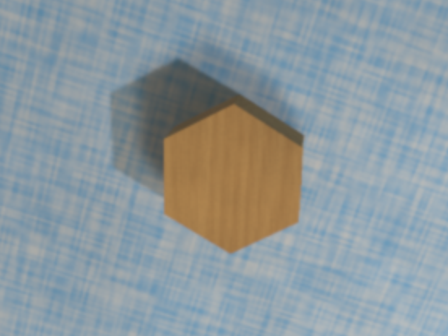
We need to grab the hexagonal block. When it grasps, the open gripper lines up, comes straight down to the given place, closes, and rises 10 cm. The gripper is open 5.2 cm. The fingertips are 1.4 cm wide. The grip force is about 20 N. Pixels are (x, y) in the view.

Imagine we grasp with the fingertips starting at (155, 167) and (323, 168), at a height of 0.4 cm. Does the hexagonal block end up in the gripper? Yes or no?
Yes
